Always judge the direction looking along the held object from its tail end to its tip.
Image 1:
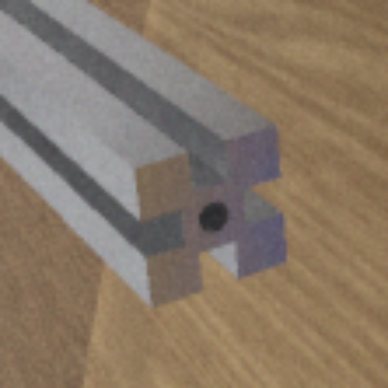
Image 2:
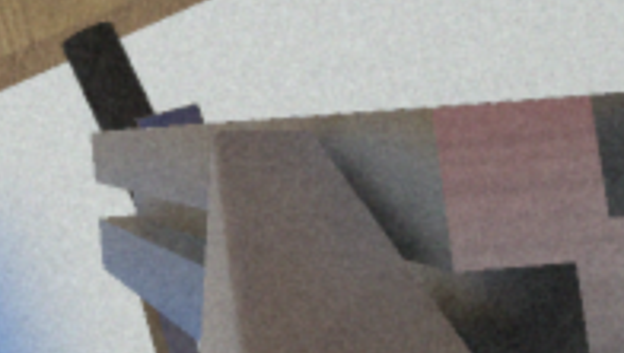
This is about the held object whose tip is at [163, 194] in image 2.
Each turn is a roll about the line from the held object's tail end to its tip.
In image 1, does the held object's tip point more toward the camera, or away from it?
toward
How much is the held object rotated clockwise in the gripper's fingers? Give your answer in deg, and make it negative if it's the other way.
-4
